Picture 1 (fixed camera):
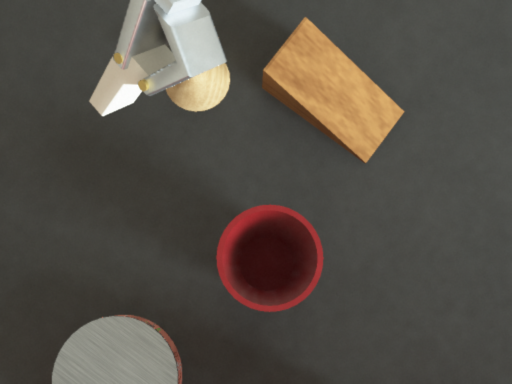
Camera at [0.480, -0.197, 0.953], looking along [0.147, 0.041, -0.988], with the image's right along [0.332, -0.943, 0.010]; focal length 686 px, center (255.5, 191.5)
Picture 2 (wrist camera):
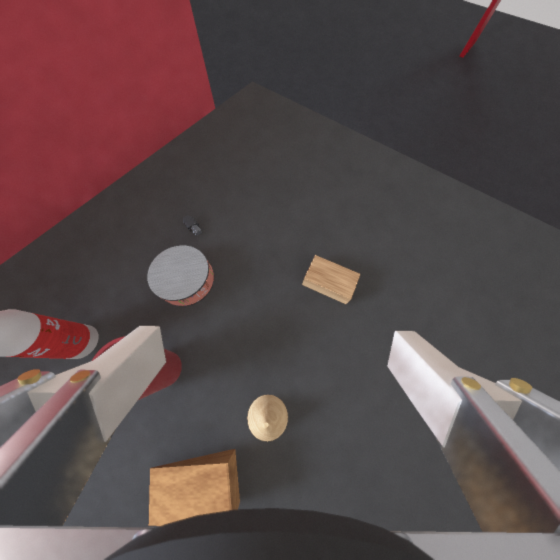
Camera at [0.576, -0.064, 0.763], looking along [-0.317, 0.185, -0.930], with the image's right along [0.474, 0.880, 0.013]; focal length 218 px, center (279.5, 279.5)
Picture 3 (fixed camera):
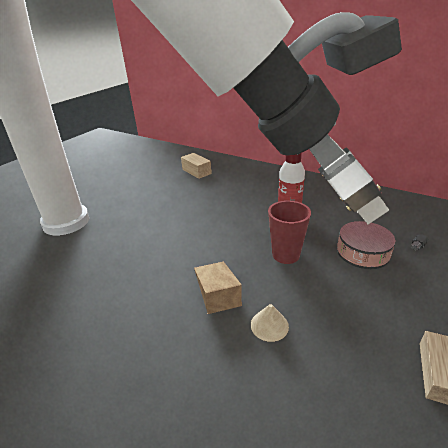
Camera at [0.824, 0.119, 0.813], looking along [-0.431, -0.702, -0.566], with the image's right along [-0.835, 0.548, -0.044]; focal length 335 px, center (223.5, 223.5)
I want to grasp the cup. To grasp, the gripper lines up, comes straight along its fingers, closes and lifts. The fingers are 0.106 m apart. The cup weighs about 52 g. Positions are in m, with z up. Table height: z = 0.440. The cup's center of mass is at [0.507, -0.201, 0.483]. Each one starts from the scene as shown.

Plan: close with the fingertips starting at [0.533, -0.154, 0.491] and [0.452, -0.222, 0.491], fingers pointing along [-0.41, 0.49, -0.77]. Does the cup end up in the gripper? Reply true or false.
true

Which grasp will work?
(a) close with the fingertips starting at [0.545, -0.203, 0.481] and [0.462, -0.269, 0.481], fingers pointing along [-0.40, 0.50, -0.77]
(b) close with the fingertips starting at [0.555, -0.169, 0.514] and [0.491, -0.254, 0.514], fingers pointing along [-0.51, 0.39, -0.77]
(b)

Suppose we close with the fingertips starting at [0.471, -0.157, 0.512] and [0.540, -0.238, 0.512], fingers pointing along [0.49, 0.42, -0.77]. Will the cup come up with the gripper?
Yes.

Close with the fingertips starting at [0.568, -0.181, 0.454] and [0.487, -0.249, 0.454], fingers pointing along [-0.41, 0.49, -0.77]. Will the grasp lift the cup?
No.
